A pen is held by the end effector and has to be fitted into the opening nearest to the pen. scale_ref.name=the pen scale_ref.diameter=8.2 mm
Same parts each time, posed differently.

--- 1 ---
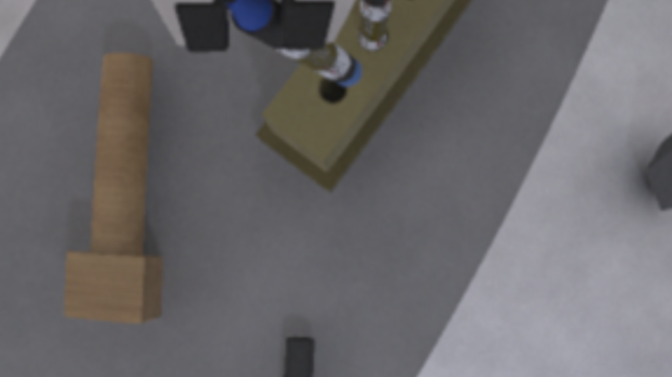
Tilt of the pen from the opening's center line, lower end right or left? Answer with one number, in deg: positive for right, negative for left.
11
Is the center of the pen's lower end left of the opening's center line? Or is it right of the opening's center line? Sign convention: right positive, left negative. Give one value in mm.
5
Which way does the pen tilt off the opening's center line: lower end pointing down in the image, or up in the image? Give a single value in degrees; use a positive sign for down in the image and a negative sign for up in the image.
-5
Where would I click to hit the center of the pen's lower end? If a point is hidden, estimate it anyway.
(348, 72)
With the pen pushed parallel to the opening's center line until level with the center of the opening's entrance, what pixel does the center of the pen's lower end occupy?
(348, 88)
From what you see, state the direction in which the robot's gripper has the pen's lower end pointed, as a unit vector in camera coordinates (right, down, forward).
[0.29, 0.17, 0.94]

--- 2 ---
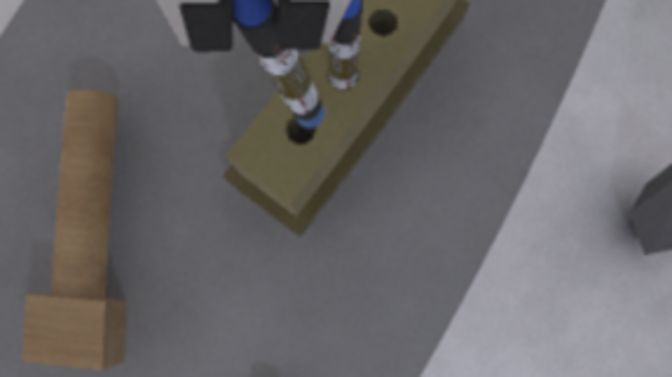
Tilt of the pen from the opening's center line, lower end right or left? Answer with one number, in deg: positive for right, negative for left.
5
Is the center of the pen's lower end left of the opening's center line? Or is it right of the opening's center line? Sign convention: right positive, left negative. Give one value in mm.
3
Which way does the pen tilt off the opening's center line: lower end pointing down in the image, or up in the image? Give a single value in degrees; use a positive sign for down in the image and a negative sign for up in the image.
0
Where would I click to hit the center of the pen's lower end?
(310, 113)
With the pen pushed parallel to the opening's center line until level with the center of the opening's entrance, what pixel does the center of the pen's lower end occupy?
(312, 124)
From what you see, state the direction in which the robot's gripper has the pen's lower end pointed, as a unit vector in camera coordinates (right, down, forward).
[0.17, 0.31, 0.93]

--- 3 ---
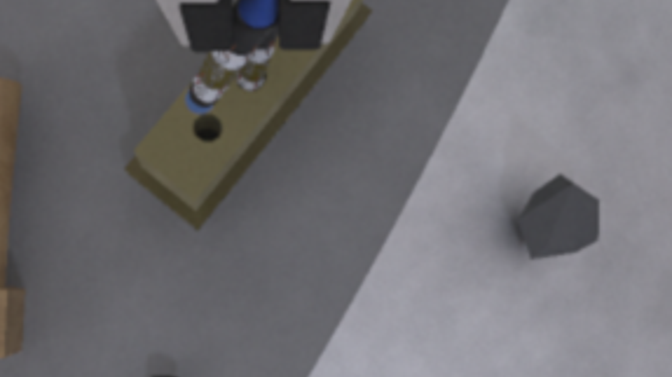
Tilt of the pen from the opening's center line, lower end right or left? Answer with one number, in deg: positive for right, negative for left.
-7
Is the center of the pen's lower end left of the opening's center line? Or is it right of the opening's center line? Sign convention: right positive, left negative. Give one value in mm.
-3
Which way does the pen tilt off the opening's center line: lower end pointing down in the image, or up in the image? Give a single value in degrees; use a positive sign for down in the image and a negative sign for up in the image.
-2
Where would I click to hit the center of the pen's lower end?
(199, 99)
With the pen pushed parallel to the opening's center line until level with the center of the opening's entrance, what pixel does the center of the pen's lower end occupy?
(199, 113)
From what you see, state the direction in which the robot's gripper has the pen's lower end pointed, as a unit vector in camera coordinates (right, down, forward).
[-0.21, 0.26, 0.94]

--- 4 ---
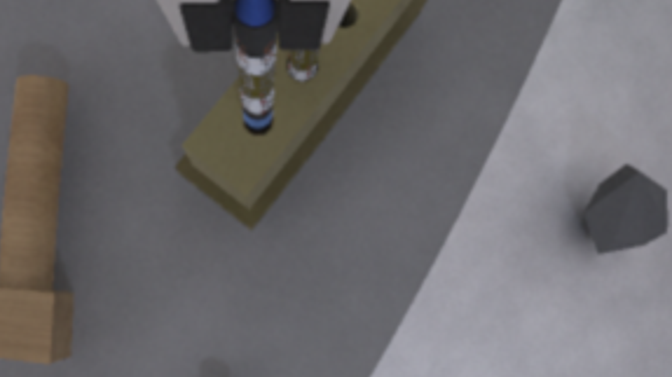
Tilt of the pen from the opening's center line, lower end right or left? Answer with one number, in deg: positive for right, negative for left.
0
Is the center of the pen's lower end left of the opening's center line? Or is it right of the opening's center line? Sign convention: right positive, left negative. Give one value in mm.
0
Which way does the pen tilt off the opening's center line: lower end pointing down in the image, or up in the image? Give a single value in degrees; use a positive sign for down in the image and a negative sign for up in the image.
0
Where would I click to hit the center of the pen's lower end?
(257, 113)
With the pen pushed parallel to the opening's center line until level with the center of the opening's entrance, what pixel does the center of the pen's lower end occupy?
(257, 120)
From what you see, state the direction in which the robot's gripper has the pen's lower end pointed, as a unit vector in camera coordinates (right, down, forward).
[-0.01, 0.31, 0.95]

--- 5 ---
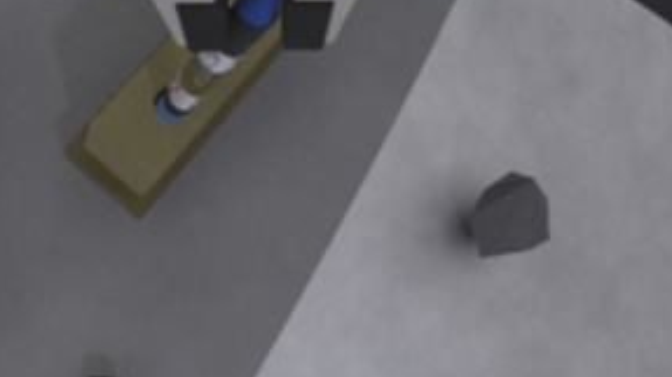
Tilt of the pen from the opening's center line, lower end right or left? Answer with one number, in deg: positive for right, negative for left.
-2
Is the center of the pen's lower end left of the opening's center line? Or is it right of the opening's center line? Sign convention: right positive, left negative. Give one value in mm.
0
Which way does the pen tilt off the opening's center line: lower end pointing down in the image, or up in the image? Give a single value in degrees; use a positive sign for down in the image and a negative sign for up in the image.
-1
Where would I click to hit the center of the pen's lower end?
(171, 109)
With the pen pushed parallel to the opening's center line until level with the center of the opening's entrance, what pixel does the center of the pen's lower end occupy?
(171, 109)
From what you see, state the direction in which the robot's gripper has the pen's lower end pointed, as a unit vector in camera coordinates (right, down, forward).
[-0.30, 0.29, 0.91]

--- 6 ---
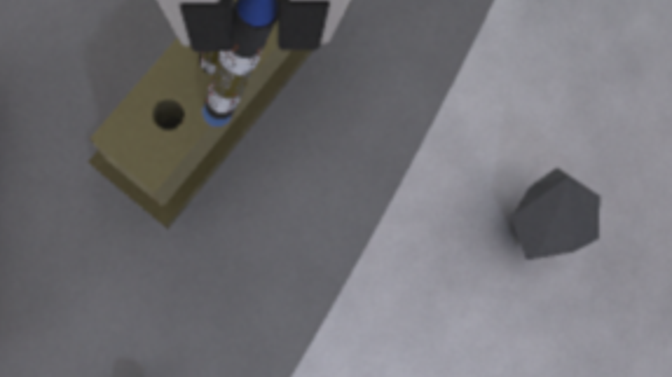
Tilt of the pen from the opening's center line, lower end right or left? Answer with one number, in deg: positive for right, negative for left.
-5
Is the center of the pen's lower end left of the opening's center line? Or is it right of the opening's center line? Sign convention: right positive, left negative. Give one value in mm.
14
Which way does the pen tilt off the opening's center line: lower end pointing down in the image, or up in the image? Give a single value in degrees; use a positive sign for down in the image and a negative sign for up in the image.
0
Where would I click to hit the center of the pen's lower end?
(216, 113)
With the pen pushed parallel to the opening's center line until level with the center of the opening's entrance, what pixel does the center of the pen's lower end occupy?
(216, 114)
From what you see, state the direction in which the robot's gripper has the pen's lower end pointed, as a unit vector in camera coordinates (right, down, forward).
[-0.15, 0.31, 0.94]

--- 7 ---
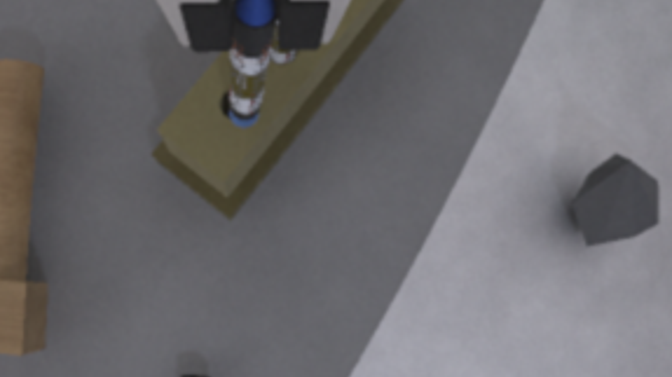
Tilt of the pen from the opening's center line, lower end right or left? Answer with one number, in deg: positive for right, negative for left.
-2
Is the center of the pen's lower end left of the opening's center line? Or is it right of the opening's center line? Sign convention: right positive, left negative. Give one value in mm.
2
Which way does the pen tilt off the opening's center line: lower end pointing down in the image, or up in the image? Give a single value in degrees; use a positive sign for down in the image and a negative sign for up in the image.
0
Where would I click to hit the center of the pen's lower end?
(244, 113)
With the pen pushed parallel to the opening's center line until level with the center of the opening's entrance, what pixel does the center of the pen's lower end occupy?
(244, 113)
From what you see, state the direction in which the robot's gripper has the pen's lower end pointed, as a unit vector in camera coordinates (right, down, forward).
[-0.06, 0.31, 0.95]

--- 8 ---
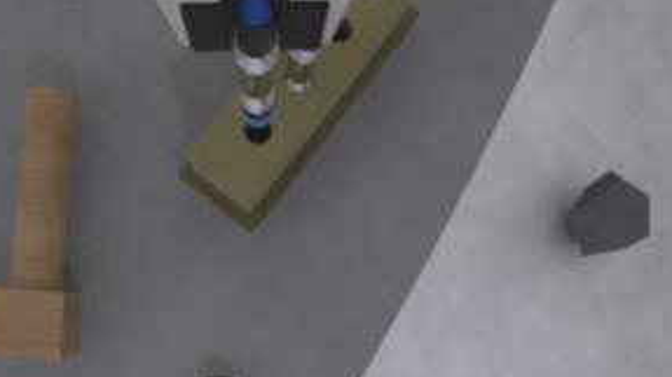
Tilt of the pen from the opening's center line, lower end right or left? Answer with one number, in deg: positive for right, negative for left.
0
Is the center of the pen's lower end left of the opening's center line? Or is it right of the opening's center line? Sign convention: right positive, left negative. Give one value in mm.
0
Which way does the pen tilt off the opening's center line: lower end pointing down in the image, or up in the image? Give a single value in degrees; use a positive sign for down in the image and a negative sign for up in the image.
0
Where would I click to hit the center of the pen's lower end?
(257, 113)
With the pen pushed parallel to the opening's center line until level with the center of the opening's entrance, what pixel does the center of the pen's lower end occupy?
(258, 129)
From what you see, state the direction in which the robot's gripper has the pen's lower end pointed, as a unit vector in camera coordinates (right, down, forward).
[-0.01, 0.31, 0.95]
